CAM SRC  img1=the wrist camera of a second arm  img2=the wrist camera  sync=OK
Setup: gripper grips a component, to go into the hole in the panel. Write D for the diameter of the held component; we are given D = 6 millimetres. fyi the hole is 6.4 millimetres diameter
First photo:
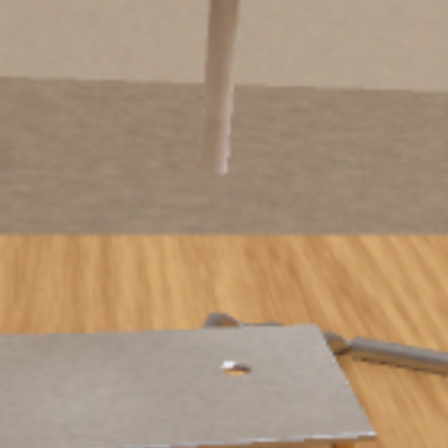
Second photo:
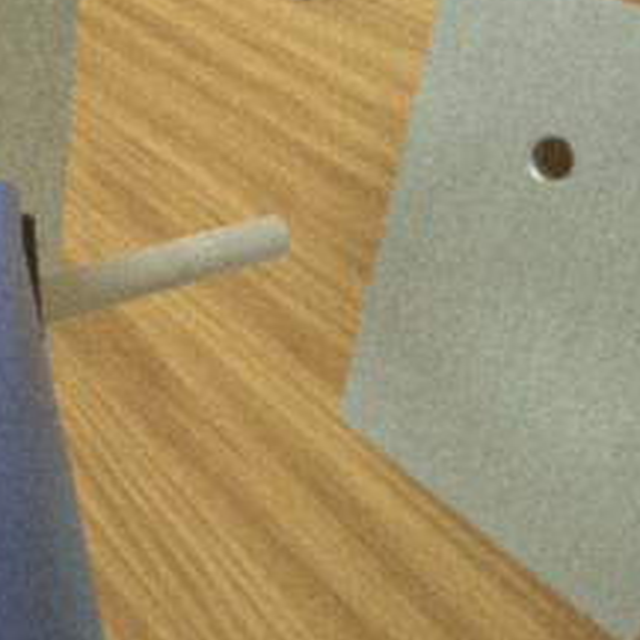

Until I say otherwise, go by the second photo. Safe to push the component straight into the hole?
No. Tilt the component's tail end 3 degrees further from the camera, pivoting on its leading end. Move the component 8.9 mm nearer to the camera. Then slide it straight in.
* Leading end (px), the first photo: (212, 170)
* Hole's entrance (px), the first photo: (235, 368)
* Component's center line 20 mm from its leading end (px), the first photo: (219, 79)
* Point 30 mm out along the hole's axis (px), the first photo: (240, 239)
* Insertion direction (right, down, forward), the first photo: [-0.10, 0.94, 0.32]
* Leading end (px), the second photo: (274, 236)
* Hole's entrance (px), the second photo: (550, 159)
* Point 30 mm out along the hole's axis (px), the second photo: (396, 204)
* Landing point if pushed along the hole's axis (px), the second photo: (497, 172)
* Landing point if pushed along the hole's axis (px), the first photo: (207, 357)
